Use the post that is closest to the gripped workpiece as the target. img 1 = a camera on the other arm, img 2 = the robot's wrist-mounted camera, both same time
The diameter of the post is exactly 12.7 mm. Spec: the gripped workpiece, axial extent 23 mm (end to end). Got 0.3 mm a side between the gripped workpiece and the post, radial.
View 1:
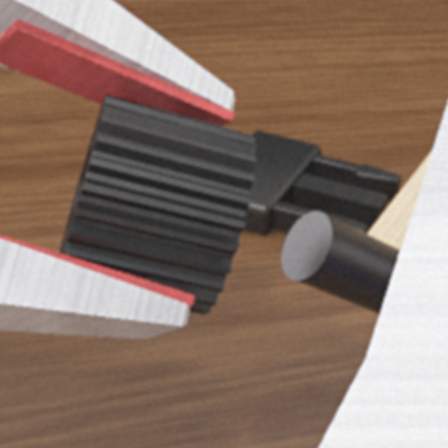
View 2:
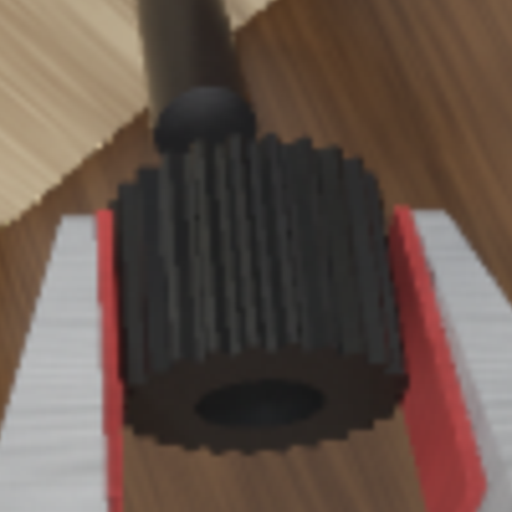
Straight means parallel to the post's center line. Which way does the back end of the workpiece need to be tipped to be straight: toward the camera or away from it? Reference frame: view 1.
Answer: The back end needs to be tipped toward the camera.
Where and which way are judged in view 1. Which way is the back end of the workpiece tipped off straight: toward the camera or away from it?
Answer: The back end is tipped away from the camera.
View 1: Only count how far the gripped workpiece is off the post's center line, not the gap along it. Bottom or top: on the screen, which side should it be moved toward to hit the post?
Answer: top
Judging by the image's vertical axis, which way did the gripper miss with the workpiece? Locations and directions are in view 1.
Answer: Down
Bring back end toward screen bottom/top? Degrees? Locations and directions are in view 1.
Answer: Toward screen top, 9°
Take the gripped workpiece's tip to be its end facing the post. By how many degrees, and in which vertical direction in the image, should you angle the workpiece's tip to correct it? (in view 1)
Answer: 9° down
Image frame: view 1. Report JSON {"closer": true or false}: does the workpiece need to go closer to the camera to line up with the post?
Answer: {"closer": false}
